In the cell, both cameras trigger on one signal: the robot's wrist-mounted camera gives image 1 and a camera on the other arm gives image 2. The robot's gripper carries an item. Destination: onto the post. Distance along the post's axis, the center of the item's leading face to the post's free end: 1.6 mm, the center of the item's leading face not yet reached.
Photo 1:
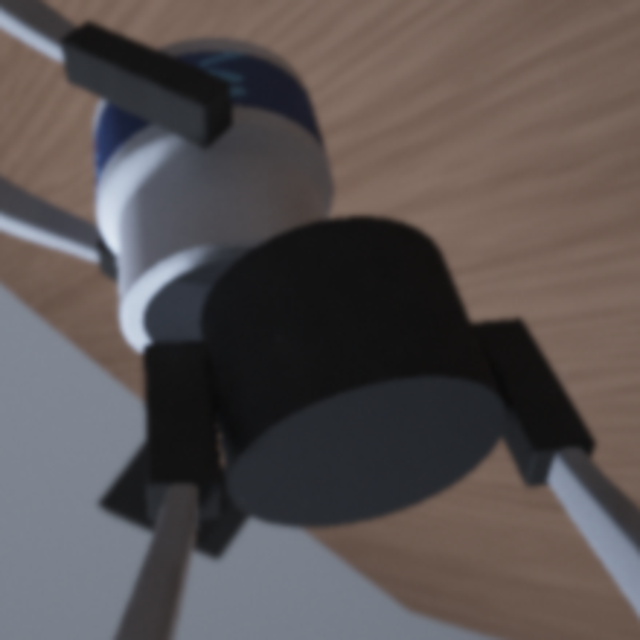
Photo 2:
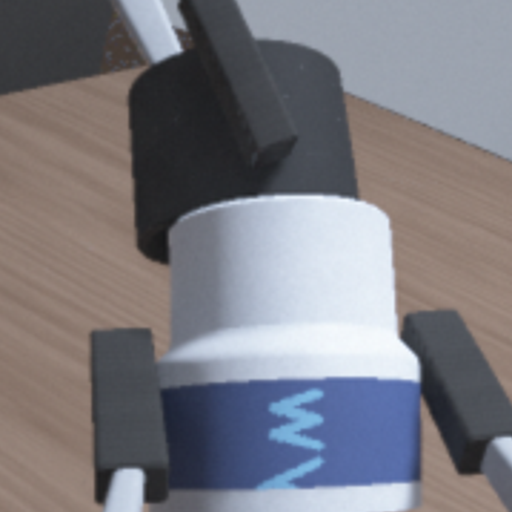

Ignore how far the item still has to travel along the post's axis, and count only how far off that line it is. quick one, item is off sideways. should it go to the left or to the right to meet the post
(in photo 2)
to the right
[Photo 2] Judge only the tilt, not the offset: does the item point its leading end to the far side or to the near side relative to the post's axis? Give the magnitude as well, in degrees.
Near side, 3°
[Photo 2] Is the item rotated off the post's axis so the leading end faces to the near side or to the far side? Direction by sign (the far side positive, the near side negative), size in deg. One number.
-3
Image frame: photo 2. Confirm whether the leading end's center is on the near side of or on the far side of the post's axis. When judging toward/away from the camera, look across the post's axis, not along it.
Far side
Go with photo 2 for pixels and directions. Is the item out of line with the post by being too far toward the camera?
No
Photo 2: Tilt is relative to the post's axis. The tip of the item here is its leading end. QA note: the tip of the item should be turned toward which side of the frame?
Left
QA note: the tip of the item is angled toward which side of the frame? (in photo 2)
Right
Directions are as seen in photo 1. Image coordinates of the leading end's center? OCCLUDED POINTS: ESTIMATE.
(325, 305)
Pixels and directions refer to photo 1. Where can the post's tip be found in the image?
(233, 315)
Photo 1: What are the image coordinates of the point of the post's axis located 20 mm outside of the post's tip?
(247, 420)
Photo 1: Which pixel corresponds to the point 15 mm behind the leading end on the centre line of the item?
(347, 379)
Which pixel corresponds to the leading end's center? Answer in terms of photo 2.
(250, 240)
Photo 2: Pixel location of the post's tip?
(279, 226)
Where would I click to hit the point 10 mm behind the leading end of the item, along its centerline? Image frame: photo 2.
(245, 188)
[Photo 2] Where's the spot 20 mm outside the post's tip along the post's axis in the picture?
(272, 115)
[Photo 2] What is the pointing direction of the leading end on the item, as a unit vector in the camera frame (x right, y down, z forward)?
[0.02, 0.93, -0.36]
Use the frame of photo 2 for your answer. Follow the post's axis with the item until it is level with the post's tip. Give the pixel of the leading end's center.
(250, 248)
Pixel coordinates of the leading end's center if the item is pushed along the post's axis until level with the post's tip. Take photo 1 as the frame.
(323, 297)
